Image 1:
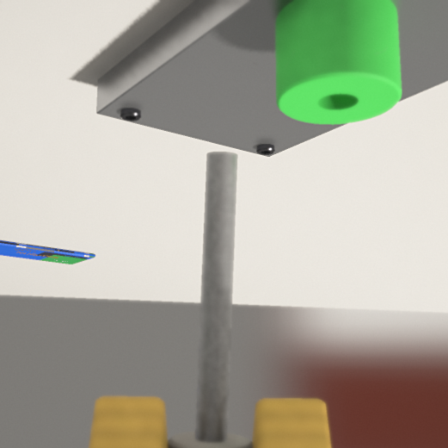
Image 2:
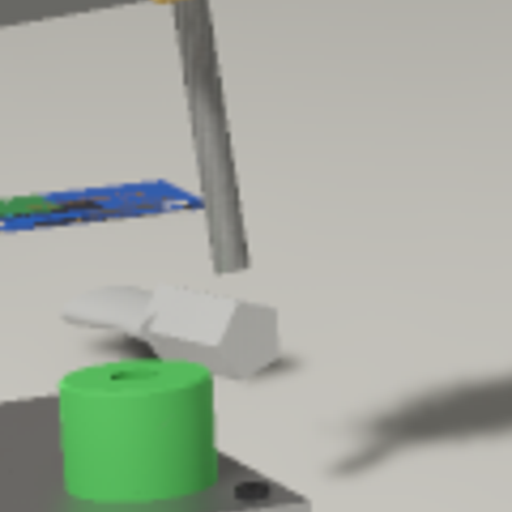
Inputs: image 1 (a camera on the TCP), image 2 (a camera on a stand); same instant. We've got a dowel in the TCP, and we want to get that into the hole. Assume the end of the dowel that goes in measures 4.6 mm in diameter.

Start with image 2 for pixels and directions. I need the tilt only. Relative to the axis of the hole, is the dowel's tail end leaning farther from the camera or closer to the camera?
farther

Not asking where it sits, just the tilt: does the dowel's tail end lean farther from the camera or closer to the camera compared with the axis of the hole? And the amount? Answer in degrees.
6 degrees farther

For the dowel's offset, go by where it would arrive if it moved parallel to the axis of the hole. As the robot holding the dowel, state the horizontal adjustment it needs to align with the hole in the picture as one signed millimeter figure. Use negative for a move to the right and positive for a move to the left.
+13.1 mm

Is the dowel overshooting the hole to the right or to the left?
right

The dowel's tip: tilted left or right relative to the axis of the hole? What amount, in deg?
6 degrees right

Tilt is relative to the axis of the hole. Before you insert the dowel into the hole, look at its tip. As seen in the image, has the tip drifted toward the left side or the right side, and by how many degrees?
The right side, 6 degrees

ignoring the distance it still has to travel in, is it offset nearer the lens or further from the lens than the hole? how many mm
further from the lens, 12.9 mm

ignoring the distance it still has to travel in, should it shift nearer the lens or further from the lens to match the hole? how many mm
nearer the lens, 12.9 mm
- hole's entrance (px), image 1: (338, 102)
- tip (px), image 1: (222, 154)
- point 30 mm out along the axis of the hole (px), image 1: (343, 292)
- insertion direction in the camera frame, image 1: [0.01, -0.98, 0.22]
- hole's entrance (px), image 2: (134, 375)
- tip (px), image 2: (232, 271)
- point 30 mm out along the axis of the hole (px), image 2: (119, 135)
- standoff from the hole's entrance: 9.9 mm
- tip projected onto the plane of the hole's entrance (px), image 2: (237, 347)
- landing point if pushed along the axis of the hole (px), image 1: (222, 93)

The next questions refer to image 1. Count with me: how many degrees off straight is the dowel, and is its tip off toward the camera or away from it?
8 degrees, toward the camera.

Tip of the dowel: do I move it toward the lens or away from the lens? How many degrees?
Away from the lens, 8°

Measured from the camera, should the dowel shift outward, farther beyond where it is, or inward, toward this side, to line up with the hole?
Outward

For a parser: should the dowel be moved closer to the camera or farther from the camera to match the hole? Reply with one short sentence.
It should be moved farther from the camera.
